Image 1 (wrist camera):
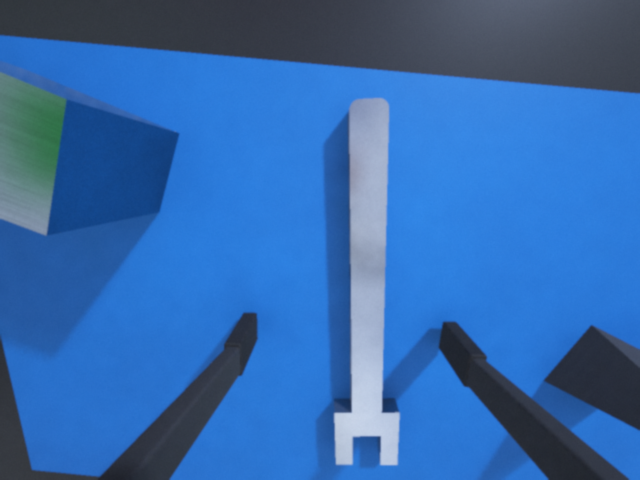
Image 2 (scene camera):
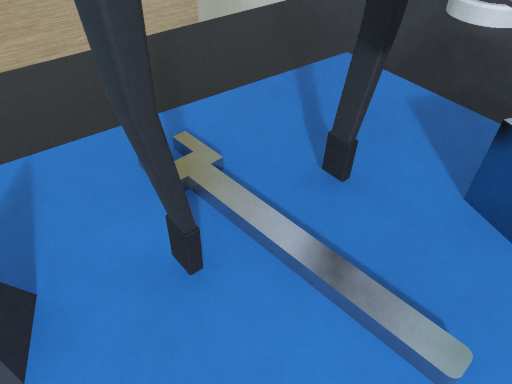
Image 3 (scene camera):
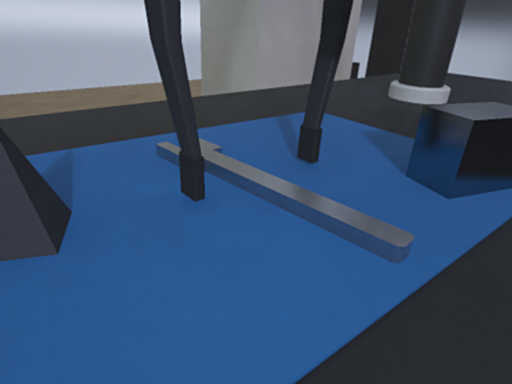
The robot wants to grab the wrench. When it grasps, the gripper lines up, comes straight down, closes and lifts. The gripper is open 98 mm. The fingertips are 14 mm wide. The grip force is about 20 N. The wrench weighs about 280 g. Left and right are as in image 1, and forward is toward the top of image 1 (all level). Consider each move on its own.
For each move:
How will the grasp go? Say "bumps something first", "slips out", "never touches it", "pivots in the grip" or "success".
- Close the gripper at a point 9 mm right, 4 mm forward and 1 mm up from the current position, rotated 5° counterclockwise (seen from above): success
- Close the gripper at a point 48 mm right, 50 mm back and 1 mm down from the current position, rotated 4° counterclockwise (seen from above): bumps something first
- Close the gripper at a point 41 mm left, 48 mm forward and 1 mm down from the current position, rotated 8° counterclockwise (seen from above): bumps something first
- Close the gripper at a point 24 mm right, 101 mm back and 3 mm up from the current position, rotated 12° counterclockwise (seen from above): never touches it
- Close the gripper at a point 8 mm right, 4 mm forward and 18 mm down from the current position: bumps something first
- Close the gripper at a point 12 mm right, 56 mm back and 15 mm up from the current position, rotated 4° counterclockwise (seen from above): never touches it
